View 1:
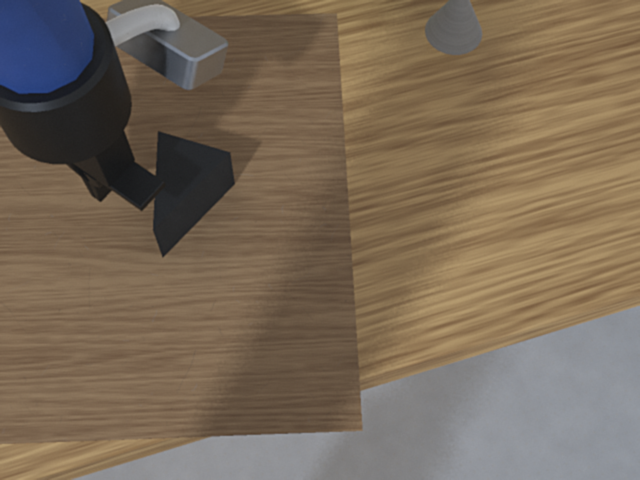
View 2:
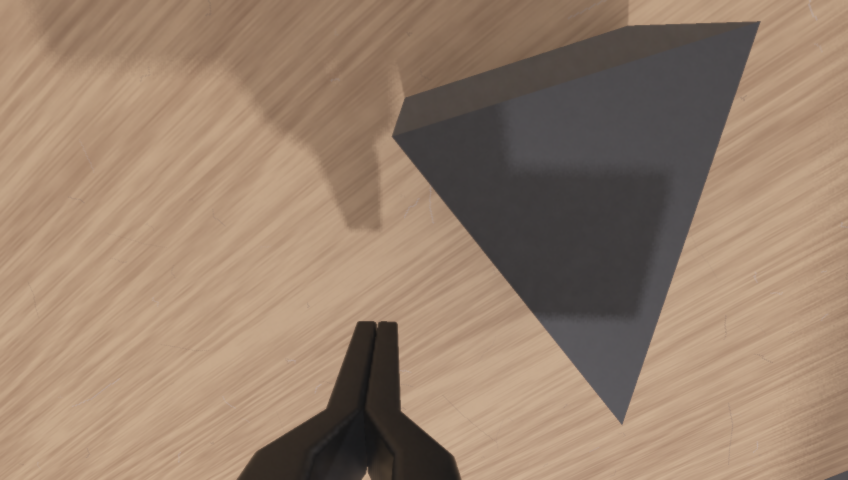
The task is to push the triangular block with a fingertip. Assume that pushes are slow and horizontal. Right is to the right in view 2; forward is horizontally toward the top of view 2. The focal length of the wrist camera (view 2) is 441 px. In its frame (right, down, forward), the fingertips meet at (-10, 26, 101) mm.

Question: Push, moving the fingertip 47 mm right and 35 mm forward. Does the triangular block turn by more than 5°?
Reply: Yes.

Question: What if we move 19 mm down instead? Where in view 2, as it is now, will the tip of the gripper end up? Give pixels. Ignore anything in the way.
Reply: (385, 305)
